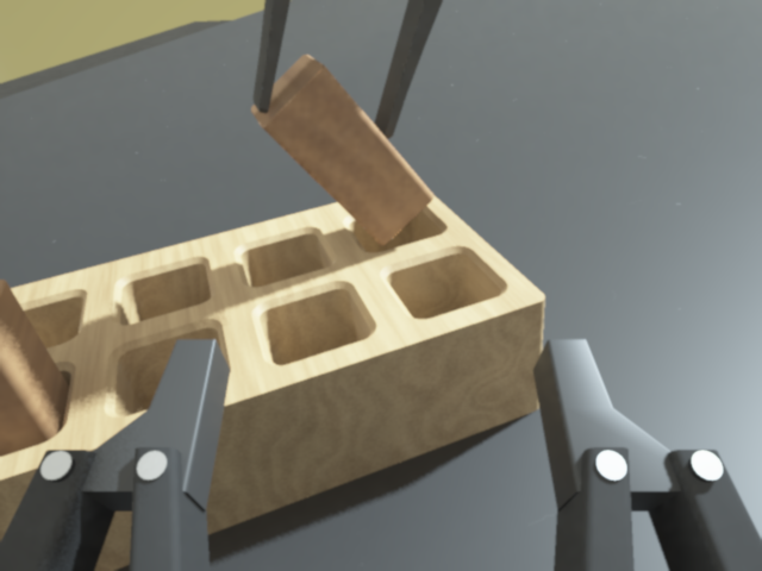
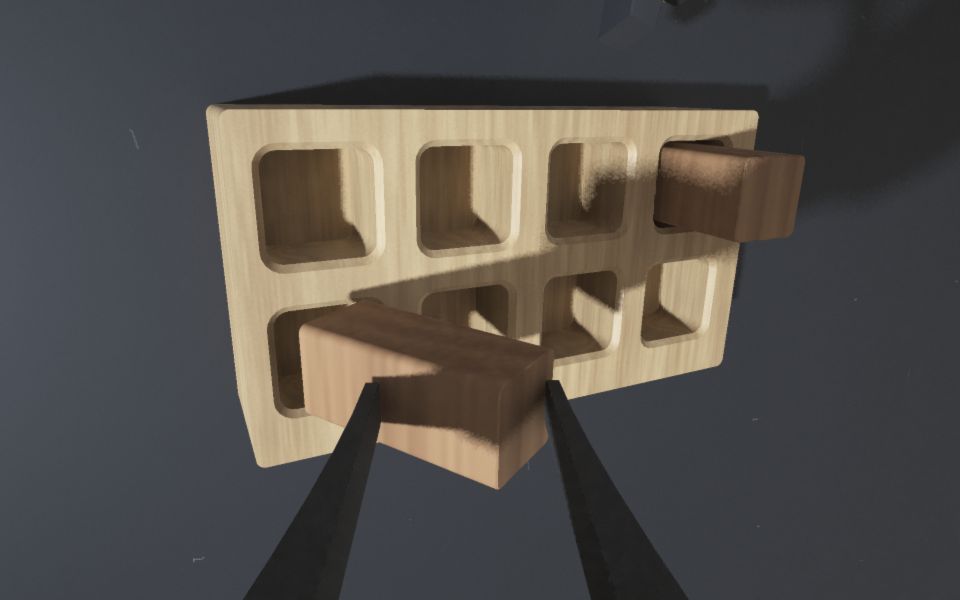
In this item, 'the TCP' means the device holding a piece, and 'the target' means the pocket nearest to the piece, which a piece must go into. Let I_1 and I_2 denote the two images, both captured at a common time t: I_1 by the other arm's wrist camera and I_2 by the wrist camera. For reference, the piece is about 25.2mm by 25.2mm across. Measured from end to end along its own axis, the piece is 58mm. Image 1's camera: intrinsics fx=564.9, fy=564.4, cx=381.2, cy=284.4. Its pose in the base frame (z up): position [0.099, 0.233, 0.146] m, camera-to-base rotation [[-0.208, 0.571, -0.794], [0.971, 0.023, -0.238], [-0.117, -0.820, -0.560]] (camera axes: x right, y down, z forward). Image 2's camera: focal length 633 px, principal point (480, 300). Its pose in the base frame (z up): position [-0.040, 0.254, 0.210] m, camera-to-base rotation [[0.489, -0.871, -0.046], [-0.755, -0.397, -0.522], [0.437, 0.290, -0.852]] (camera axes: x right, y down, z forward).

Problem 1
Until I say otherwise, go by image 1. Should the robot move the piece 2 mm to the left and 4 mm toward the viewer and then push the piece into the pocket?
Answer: Not yet. That move goes the wrong way. Tilt the piece's back end 30.5 degrees to the right and 9.7 degrees away from the viewer, pivoting on its leading end. Move the piece 2 mm to the left and 4 mm away from the viewer. Then guide it straight in.
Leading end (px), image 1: (396, 209)
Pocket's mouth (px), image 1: (393, 224)
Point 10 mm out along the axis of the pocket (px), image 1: (390, 200)
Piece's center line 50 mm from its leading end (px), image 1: (302, 107)
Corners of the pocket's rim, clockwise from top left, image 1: (345, 218), (414, 199), (446, 230), (369, 252)
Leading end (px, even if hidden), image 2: (336, 354)
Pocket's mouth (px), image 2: (332, 357)
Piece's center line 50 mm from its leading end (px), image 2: (497, 407)
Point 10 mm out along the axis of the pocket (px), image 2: (340, 371)
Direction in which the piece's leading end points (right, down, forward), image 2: [-0.85, -0.20, 0.50]
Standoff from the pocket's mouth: 8 mm
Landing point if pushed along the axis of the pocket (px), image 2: (329, 344)
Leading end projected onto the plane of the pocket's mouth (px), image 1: (398, 228)
